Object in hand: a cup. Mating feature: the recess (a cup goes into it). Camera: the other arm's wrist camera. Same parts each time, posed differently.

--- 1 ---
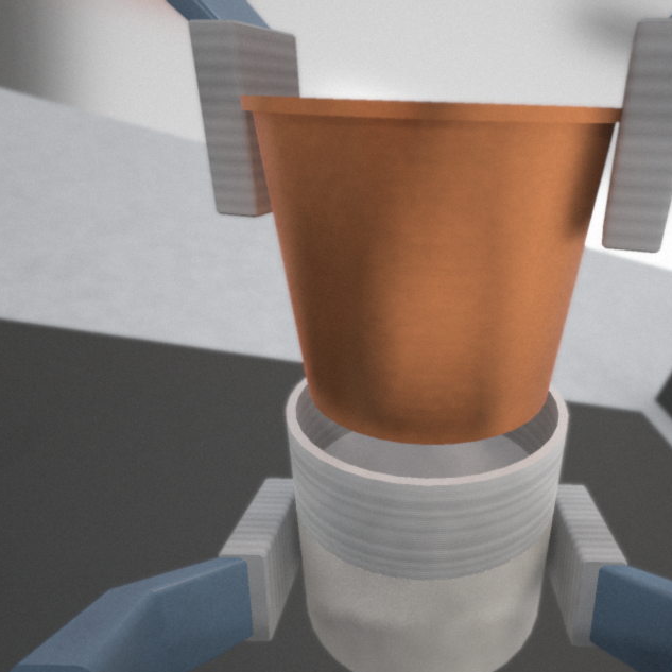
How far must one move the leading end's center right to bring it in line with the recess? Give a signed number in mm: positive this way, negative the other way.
0

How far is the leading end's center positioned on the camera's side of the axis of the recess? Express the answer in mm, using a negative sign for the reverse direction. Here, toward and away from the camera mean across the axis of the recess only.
0

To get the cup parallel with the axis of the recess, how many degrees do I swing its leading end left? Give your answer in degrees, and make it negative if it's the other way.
0

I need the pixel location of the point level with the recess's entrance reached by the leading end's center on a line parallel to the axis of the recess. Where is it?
(428, 399)

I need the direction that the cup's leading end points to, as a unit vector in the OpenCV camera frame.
[-0.03, 0.89, 0.46]

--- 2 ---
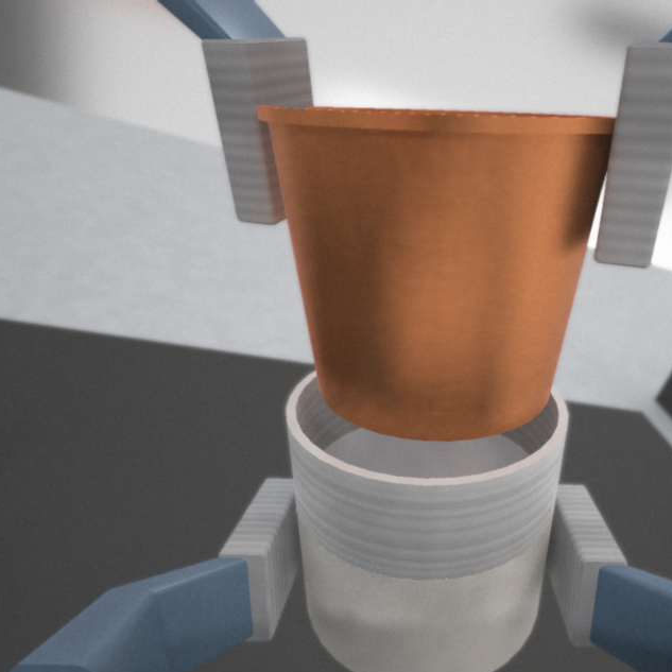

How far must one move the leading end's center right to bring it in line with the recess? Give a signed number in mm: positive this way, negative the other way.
-1

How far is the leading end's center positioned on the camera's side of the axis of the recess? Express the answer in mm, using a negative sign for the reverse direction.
-3

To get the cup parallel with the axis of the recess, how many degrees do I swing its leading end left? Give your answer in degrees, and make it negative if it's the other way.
0

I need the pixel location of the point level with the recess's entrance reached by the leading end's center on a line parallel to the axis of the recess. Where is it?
(434, 392)

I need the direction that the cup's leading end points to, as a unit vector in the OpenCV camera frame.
[-0.03, 0.89, 0.46]

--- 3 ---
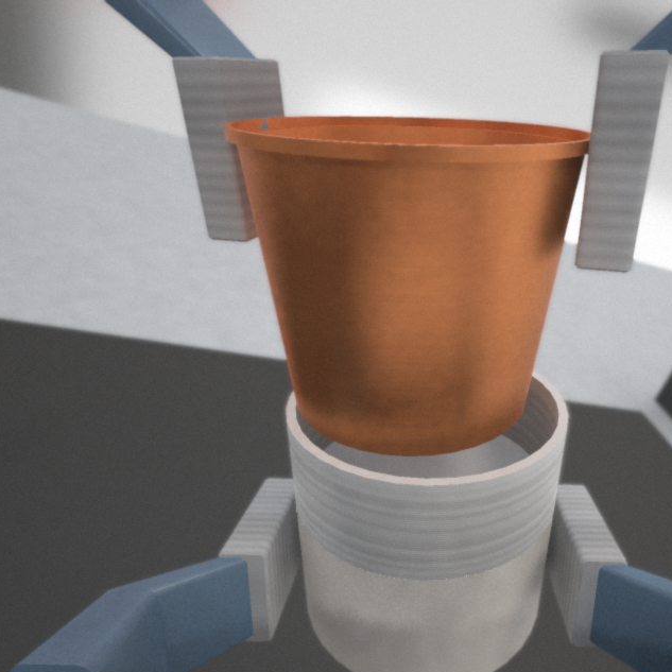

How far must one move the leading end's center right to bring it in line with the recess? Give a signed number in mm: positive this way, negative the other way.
4

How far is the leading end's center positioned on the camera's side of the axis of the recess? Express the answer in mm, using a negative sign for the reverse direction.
-3

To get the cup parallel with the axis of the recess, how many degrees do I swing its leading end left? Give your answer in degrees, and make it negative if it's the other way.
0

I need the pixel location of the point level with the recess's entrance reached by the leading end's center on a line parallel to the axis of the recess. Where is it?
(412, 392)

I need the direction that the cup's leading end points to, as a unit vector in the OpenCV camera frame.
[-0.03, 0.88, 0.48]

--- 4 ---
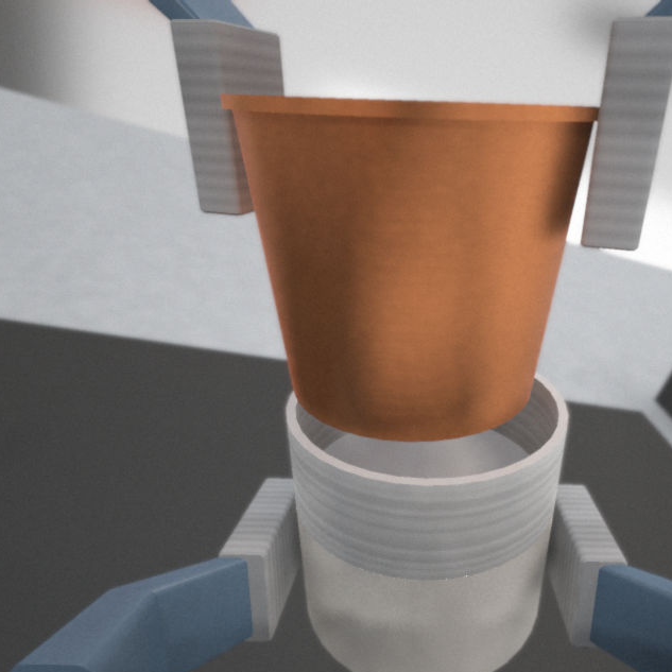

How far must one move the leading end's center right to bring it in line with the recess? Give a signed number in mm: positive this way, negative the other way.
3

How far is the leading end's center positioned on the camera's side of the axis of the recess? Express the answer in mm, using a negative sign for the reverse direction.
-1

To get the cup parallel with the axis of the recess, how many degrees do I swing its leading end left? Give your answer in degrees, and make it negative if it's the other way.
0

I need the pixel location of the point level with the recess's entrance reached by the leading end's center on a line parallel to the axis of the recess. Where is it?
(413, 397)

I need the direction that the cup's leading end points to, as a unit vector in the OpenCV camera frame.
[-0.03, 0.89, 0.46]

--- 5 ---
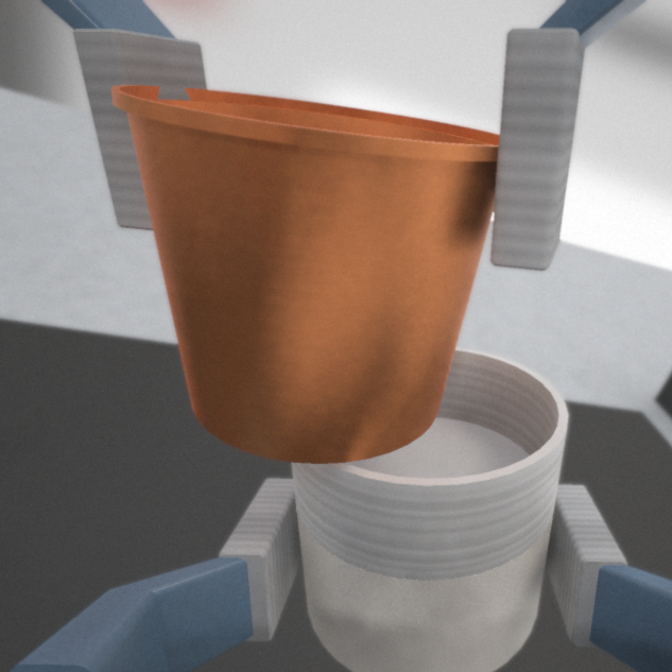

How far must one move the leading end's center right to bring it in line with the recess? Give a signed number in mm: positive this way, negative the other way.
23

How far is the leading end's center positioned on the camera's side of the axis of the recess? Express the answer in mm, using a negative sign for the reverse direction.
0

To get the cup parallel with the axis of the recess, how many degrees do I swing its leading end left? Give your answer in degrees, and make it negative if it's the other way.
-6

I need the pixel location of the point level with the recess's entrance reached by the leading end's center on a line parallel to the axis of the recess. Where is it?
(322, 402)

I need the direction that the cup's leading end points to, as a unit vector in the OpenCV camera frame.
[-0.13, 0.87, 0.47]

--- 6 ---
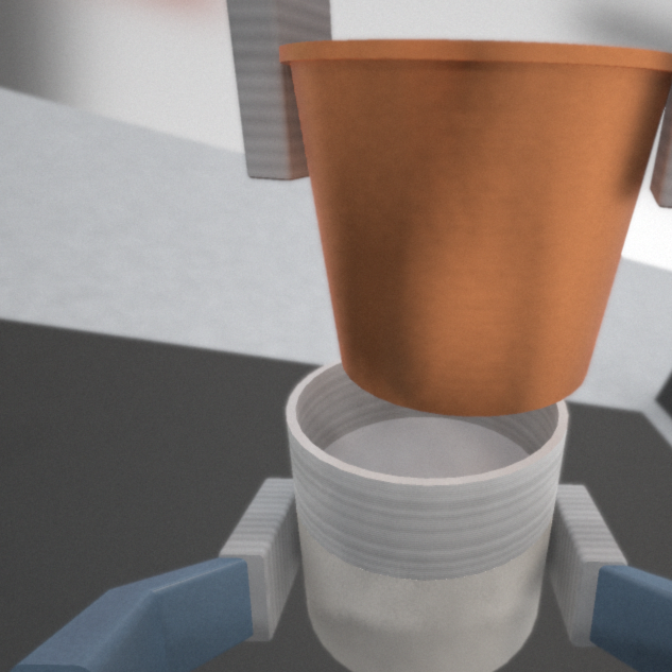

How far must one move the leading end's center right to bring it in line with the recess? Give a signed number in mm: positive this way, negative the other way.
-7

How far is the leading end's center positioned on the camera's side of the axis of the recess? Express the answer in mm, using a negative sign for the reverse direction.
1

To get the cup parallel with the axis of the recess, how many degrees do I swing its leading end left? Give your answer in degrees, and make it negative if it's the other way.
0

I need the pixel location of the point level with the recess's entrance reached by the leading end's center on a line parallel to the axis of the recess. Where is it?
(460, 402)

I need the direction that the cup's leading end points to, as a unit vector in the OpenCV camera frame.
[-0.03, 0.88, 0.47]
